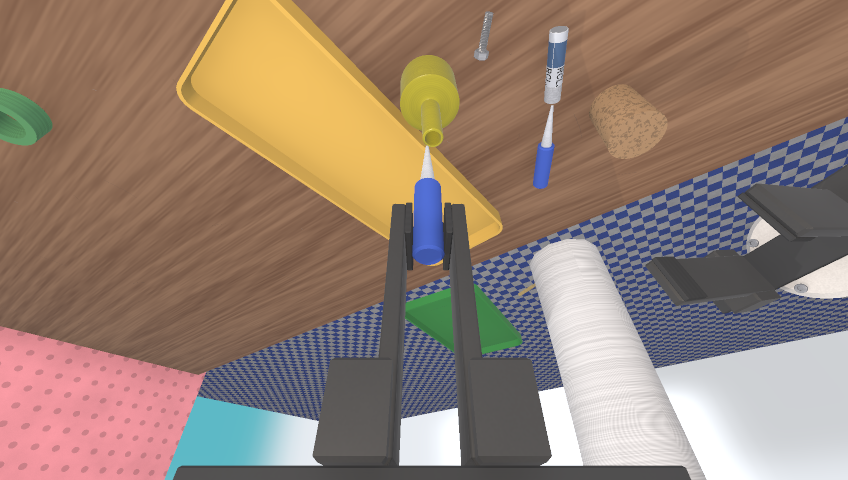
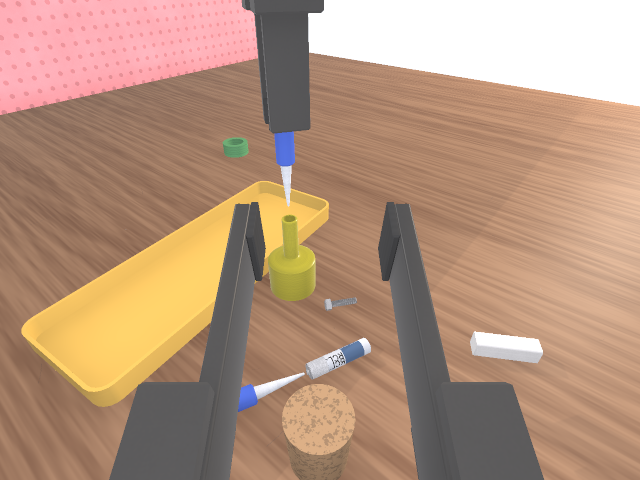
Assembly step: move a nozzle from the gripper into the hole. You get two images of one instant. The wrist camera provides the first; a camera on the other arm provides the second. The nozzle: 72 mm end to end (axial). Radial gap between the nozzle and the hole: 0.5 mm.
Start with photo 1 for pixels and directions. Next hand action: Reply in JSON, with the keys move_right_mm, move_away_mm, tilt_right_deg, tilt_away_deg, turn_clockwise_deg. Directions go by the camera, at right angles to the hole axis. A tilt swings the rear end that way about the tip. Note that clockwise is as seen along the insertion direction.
{"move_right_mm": 3.5, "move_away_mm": 0.8, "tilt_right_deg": 2, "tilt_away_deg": 0, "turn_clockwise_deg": 0}
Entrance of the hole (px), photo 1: (433, 138)
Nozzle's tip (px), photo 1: (427, 146)
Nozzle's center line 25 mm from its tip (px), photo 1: (427, 177)
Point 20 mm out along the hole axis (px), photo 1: (435, 160)
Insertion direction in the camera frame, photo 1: [-0.03, -0.76, 0.64]
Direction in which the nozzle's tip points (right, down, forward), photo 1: [0.00, -0.76, 0.65]
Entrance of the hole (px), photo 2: (289, 218)
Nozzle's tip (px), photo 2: (288, 205)
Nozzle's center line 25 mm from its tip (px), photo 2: (286, 173)
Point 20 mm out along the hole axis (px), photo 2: (288, 193)
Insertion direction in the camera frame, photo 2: [0.00, 0.80, 0.61]
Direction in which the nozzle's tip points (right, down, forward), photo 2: [0.01, 0.82, 0.58]
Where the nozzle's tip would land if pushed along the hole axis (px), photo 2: (289, 215)
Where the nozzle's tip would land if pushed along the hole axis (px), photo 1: (426, 137)
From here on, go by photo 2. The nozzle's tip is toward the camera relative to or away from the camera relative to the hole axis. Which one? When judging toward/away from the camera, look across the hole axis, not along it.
Away
